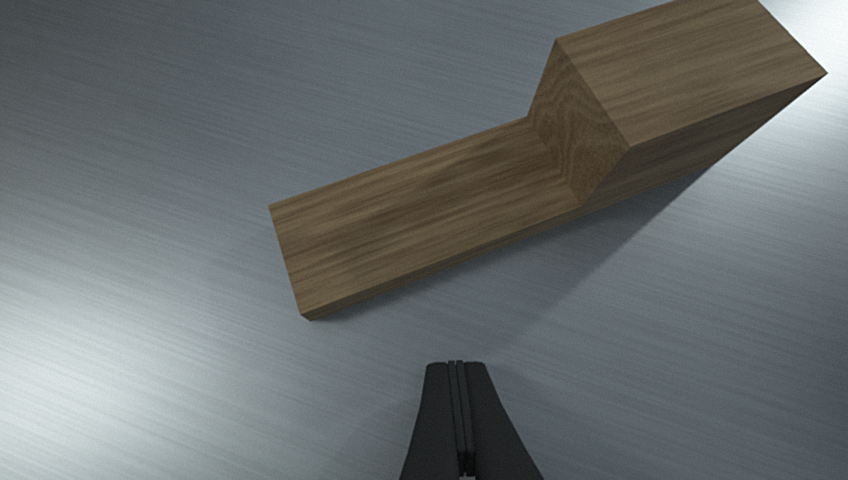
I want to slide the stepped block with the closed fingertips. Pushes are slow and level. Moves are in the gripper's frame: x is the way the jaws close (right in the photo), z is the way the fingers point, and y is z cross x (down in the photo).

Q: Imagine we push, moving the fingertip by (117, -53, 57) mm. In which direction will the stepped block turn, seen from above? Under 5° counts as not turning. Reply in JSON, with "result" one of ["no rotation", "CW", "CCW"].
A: {"result": "no rotation"}
